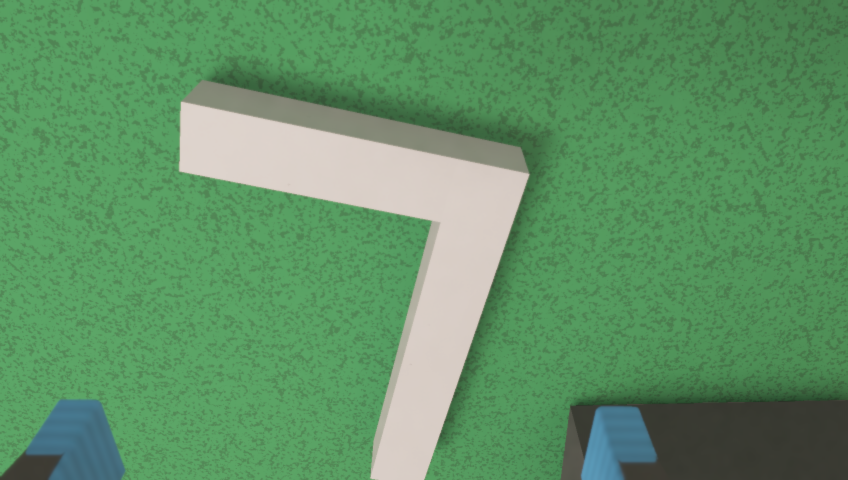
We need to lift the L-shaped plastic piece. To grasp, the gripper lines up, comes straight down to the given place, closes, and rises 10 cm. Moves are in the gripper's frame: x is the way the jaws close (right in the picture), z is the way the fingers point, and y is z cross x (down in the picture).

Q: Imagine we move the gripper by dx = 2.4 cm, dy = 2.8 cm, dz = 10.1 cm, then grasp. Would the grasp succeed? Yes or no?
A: Yes

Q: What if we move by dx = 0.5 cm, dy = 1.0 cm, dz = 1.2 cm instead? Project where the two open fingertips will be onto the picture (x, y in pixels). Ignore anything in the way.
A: [186, 422] and [594, 428]
